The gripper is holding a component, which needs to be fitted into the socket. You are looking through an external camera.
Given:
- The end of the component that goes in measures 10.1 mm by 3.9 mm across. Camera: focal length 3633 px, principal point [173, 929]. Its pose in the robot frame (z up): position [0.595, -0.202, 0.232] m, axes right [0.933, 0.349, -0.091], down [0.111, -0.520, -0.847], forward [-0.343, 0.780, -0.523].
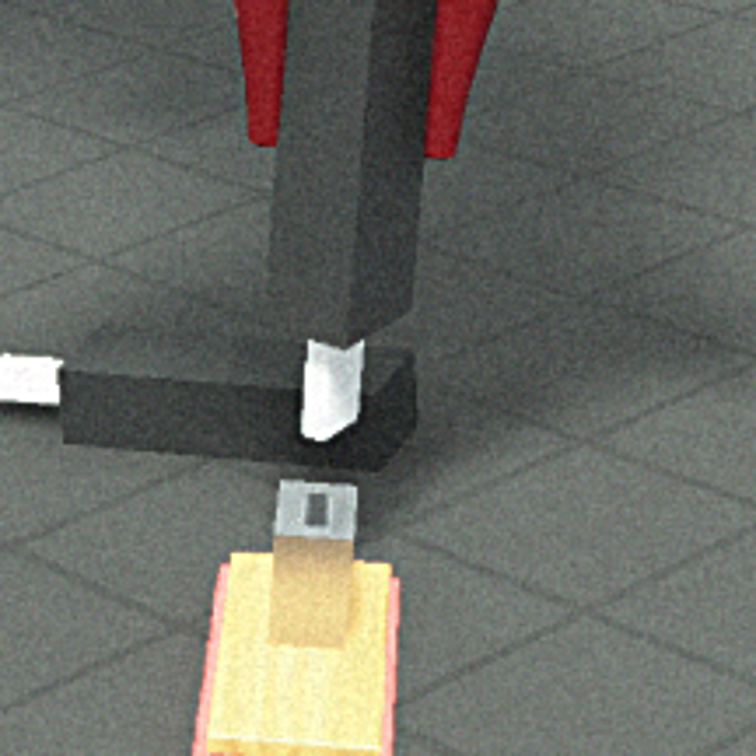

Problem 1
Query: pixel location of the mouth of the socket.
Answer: [316, 509]
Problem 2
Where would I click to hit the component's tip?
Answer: [329, 425]
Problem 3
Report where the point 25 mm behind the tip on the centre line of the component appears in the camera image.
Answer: [343, 253]
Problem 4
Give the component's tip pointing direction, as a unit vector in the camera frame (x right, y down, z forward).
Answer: [-0.05, 0.84, 0.53]
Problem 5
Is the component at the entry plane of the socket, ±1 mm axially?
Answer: No
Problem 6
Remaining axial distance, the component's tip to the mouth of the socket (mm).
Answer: 7.4 mm
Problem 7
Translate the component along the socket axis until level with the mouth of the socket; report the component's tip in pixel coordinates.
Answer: [325, 474]
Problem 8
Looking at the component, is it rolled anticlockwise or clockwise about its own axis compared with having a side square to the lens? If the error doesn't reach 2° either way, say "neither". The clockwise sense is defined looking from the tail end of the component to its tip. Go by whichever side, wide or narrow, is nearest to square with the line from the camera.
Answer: Clockwise
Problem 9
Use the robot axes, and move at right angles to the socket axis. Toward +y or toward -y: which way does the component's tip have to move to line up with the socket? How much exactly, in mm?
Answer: 11.1 mm -y
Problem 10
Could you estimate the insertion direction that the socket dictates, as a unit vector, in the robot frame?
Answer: [-0.13, -0.04, -0.99]
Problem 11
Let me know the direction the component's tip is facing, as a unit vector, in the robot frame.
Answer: [-0.13, -0.04, -0.99]
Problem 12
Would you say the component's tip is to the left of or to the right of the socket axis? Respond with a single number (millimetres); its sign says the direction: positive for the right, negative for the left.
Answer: 0.9
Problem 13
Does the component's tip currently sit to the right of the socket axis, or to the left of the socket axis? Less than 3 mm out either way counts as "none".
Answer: none
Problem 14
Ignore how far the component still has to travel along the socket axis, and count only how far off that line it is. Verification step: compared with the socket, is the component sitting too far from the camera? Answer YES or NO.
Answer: YES
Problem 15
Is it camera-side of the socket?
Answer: No.
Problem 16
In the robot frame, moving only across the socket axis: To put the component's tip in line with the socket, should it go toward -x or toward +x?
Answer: +x
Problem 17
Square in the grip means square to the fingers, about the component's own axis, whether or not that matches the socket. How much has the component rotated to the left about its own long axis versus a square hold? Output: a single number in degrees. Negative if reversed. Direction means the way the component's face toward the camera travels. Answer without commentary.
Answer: 28.7
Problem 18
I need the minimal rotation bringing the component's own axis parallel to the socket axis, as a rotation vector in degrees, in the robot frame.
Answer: [0, 0, 0]
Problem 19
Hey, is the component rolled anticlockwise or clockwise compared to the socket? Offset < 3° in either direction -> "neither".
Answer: Clockwise
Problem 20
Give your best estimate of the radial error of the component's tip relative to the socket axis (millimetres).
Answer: 11.4
